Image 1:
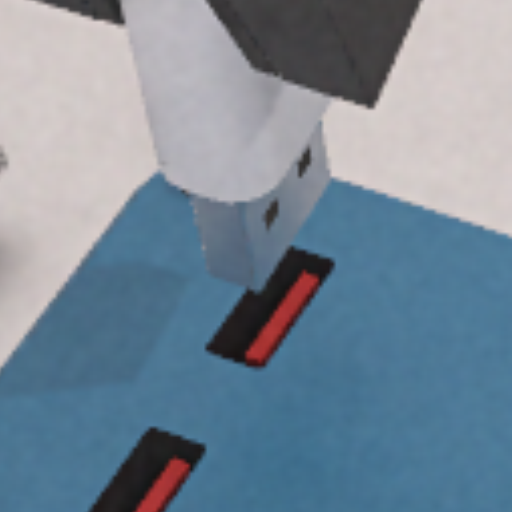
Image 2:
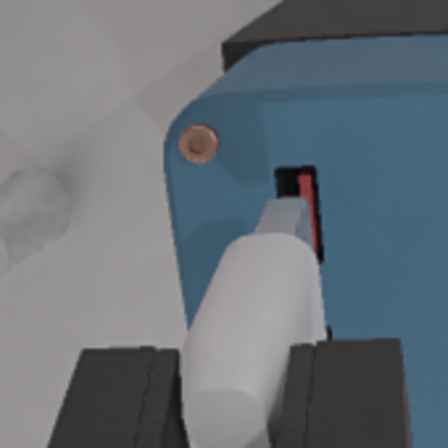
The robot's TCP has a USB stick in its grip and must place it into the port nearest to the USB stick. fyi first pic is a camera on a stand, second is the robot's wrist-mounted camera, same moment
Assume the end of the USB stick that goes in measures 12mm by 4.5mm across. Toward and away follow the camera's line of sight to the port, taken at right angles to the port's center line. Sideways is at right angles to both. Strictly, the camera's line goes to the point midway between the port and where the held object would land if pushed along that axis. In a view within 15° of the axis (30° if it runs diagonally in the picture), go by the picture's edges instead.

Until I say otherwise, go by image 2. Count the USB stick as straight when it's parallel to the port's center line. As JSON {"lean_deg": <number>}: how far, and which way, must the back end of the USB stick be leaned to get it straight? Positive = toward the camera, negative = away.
{"lean_deg": 5}

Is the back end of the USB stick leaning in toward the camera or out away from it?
away

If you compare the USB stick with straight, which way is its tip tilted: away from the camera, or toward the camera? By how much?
Toward the camera, 5 degrees

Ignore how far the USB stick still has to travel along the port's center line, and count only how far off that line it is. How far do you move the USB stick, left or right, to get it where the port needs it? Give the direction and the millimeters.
0.9 mm left

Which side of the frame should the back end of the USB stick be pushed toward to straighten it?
Left

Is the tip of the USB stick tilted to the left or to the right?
The tip is tilted to the left.
